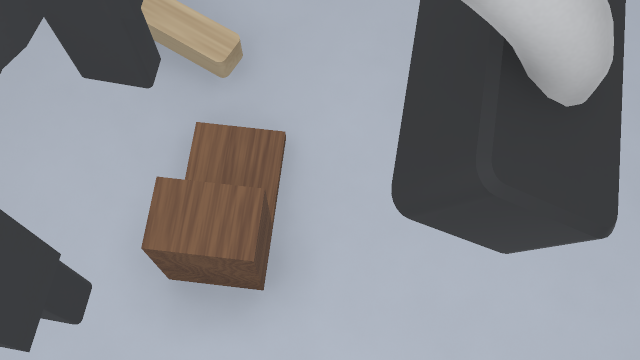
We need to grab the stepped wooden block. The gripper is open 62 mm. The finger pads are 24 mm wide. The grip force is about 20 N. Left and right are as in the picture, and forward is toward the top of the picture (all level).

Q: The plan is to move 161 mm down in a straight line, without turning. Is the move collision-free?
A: No.
